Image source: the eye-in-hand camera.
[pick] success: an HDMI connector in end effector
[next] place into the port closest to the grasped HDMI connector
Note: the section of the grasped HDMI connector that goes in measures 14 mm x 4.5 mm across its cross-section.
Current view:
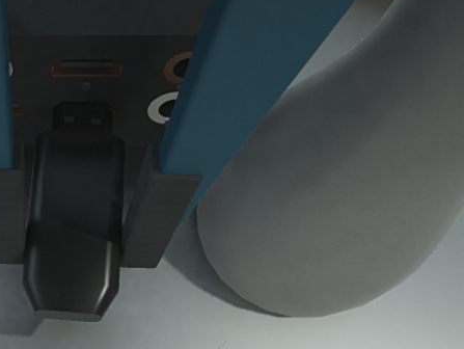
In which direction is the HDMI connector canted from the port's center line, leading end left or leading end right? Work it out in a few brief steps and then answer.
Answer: Leading end at x=83, y=110
50 mm back along its center line: x=67, y=315
If it were straight, that would be at x=81, y=316
The difference has a component of 14.0 px left
At about 4.67 px/mm, that's 14.0 / 4.67 = 3.0 mm
Its tail end leans asin(3.0 / 50) = 3° that way, so its leading end points right
Answer: right
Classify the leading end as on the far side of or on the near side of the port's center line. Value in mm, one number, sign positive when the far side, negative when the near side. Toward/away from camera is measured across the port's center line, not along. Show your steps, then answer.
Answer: Leading end at x=83, y=110, port at x=83, y=108
Gap along the axis ≈ 0.6 mm
Pushed straight in, it lands at x=83, y=108
Its miss has a component of 0.1 px to the near side
Scale that way ≈ 2.7 px/mm
Offset = 0.1 / 2.7 = 0.0 mm
Answer: 0.0
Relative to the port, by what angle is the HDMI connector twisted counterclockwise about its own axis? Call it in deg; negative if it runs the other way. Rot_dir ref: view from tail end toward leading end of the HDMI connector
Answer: -2
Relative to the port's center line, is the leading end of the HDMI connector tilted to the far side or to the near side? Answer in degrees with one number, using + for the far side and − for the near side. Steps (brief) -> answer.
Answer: If it were straight, the HDMI connector would be seen about 54° from end-on
It's seen about 54° from end-on
Its tail end leans 54 - 54 = 0°
Answer: 0
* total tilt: 3 degrees
